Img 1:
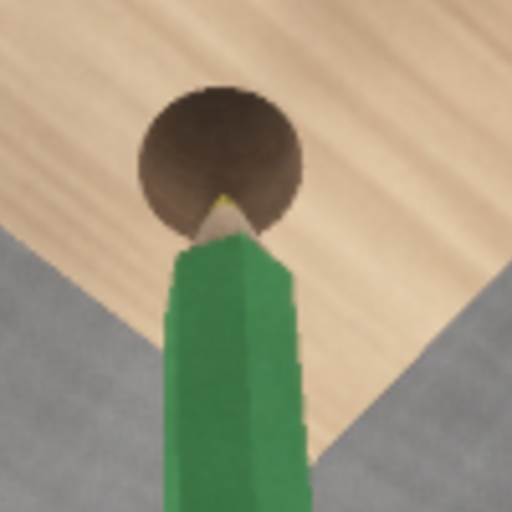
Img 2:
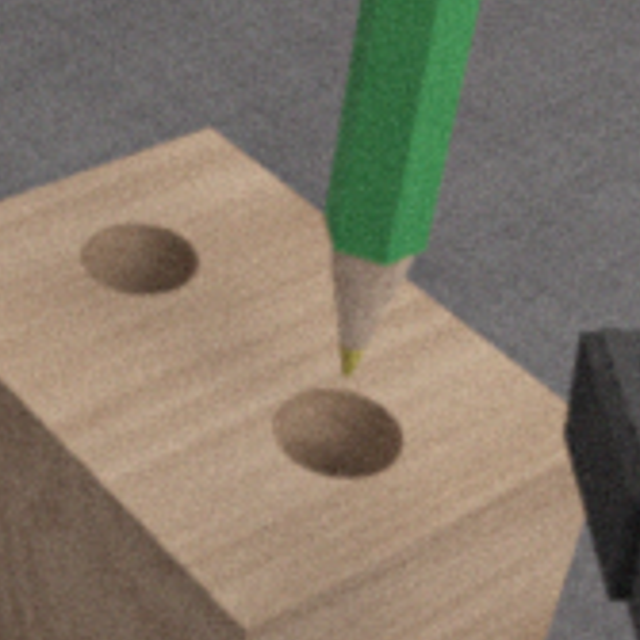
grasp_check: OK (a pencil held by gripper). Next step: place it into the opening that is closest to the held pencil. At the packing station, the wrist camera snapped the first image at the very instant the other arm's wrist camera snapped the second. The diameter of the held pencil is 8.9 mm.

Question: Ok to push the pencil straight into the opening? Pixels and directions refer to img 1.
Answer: Yes. It's lined up and straight, so guide it straight in.

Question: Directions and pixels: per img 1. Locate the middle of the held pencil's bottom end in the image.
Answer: (224,201)

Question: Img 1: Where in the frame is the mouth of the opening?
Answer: (220,166)

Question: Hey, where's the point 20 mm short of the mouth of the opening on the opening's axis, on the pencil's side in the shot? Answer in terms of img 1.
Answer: (224,282)

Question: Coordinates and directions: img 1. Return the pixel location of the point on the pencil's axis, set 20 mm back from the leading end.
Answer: (229,325)

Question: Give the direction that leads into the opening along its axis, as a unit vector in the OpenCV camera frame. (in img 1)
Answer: [0.01, -0.58, 0.82]

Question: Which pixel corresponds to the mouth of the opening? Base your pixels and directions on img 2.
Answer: (337,432)

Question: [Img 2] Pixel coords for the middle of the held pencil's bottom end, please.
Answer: (347,373)

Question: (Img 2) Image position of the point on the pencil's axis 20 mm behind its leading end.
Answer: (383,186)

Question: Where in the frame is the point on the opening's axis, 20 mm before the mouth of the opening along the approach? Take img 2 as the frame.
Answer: (371,255)

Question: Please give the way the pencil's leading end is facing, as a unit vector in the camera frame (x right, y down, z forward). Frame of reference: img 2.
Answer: [-0.07, 0.79, 0.61]

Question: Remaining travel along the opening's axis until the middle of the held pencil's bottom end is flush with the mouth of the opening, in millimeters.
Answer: 6.8 mm

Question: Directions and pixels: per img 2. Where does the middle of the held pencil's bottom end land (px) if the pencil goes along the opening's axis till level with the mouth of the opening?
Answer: (336,430)

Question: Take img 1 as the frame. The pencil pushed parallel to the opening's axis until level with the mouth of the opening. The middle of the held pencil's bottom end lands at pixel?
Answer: (223,164)

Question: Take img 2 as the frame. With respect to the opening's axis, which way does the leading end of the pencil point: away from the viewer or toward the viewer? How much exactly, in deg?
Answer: 0°
